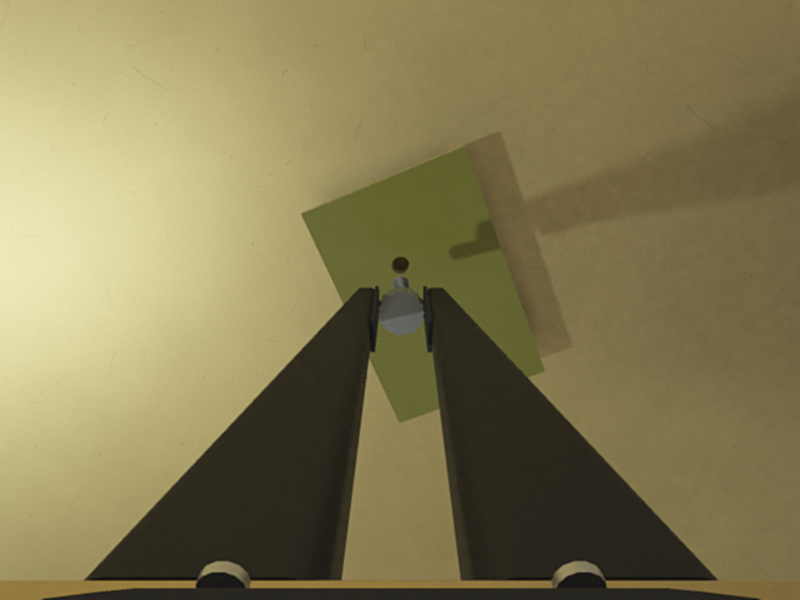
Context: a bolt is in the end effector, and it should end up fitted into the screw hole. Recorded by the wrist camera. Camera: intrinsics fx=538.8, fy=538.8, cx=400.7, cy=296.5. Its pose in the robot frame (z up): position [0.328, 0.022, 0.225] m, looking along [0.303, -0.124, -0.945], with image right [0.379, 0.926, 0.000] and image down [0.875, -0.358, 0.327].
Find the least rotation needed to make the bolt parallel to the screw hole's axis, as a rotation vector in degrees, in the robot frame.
[0, 0, 0]

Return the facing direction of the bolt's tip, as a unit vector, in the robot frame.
[0.00, 0.00, -1.00]

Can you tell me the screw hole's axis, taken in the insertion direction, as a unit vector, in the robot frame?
[0.00, 0.00, -1.00]

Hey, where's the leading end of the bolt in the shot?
(401, 283)

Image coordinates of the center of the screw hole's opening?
(401, 265)

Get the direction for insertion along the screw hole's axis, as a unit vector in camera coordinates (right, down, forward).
[0.00, -0.33, 0.95]

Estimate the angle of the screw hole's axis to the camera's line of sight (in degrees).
16 degrees

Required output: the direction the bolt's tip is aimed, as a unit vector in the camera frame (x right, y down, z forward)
[0.00, -0.33, 0.95]

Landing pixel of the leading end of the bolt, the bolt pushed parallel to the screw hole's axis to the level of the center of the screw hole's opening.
(401, 266)

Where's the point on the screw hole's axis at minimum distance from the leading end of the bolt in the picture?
(401, 283)

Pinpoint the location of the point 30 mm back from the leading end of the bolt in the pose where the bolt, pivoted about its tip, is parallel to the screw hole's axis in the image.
(401, 313)
